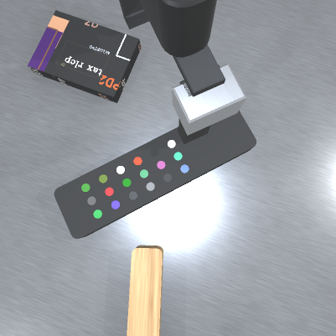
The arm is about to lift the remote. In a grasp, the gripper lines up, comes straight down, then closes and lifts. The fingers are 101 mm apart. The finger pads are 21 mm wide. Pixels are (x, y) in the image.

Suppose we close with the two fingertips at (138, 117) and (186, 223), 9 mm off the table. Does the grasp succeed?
Yes
